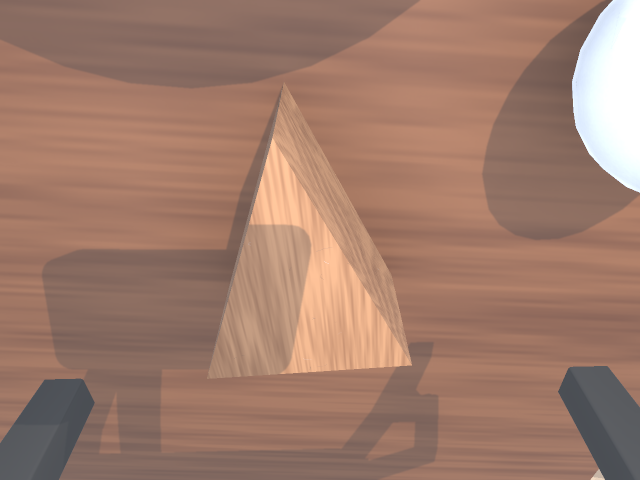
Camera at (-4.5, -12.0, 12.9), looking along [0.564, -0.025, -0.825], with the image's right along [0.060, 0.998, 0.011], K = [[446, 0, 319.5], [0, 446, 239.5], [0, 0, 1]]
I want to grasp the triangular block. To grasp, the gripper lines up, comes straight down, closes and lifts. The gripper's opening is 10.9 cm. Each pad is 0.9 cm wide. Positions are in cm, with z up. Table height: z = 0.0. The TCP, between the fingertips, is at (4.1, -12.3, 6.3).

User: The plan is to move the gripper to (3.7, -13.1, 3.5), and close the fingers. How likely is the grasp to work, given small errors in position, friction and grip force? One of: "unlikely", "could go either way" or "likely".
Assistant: likely

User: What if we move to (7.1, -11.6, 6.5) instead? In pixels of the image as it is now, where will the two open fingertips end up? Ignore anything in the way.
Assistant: (156, 467) and (567, 457)

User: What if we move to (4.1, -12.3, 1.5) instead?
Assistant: (152, 264) and (493, 255)

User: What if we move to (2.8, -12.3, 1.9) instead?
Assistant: (138, 237) and (506, 228)

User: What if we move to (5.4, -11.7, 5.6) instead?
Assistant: (142, 398) and (560, 388)

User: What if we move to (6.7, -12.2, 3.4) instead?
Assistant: (162, 365) and (505, 357)
